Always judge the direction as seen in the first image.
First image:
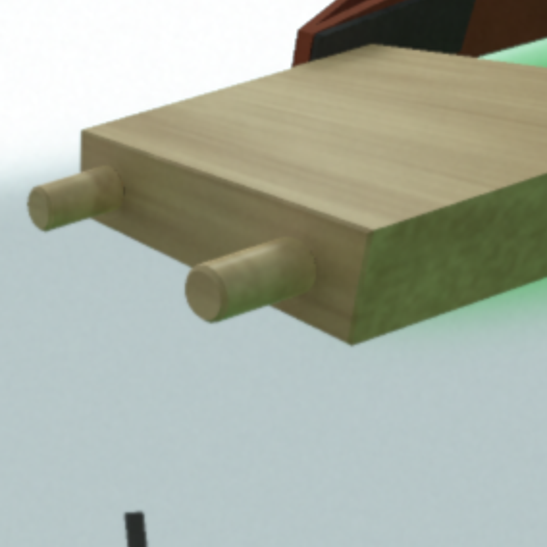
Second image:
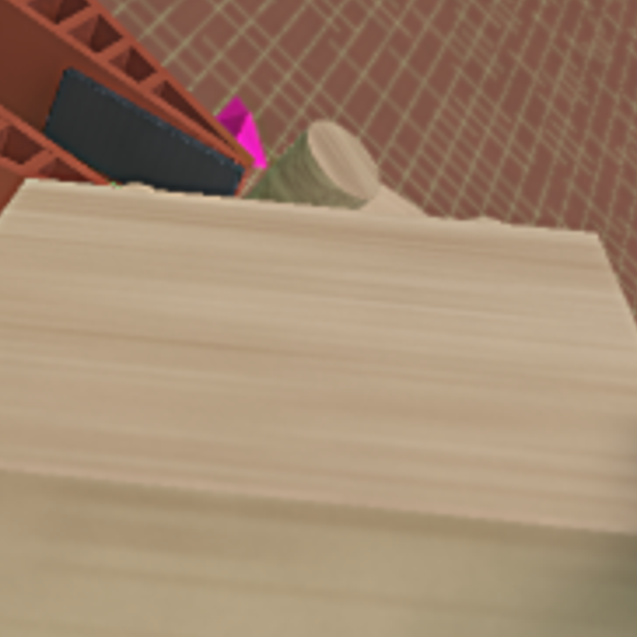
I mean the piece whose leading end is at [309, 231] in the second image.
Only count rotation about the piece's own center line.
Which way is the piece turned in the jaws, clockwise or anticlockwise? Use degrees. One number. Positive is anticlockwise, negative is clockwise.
7
